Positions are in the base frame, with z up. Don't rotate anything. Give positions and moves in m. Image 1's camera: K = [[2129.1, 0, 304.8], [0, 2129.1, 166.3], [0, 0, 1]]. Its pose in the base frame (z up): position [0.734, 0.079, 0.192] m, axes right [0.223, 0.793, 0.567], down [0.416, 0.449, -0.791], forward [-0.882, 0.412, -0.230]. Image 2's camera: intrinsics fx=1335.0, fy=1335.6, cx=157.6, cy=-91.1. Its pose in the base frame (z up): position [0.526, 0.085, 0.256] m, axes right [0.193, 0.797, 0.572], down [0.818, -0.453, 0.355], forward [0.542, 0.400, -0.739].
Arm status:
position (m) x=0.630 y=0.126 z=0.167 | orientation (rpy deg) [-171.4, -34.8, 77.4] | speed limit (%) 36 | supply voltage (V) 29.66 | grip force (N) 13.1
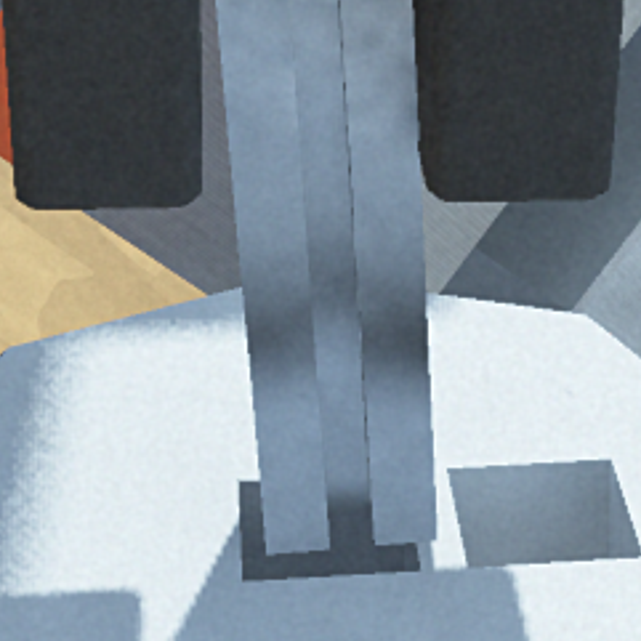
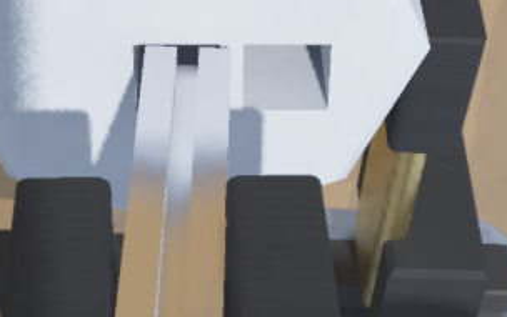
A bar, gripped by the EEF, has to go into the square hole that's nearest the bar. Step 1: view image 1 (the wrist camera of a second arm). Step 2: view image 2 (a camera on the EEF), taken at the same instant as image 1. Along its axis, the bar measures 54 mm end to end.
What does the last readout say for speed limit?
36%
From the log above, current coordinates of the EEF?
x=0.630 y=0.126 z=0.167
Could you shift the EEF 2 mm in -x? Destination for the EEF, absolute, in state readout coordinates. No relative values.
x=0.628 y=0.126 z=0.167
